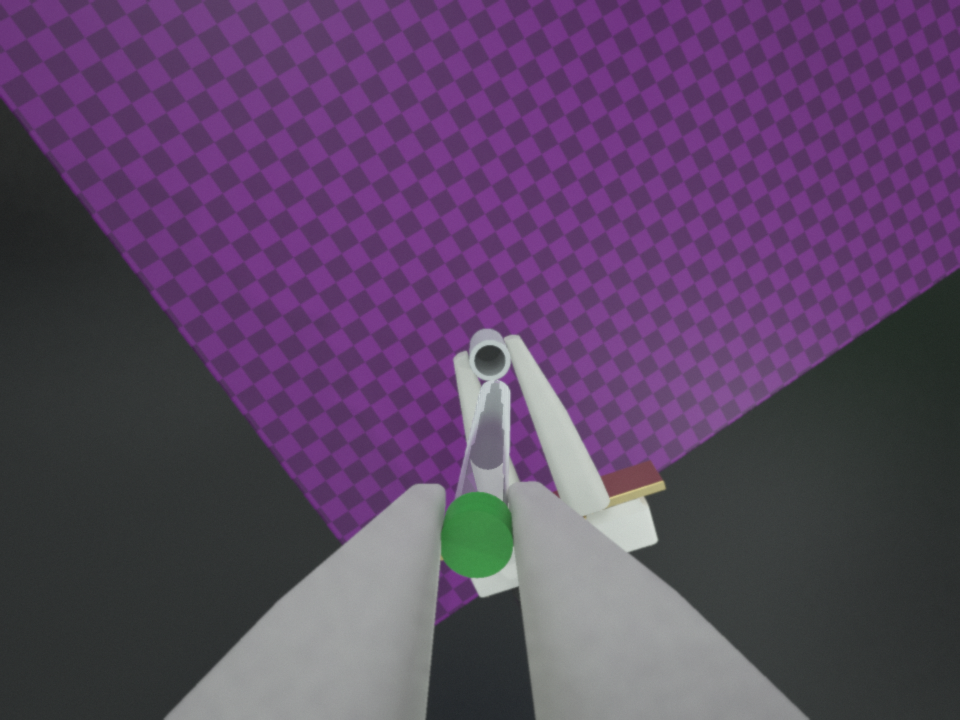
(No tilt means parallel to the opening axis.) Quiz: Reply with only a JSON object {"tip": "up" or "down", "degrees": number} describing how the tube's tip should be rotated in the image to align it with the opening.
{"tip": "down", "degrees": 3}
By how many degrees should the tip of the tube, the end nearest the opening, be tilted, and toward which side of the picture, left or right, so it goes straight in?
4° to the left
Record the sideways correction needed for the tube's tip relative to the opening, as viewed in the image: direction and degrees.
Left, 4°
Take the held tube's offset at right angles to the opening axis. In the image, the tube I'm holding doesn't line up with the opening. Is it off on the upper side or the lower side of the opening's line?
lower
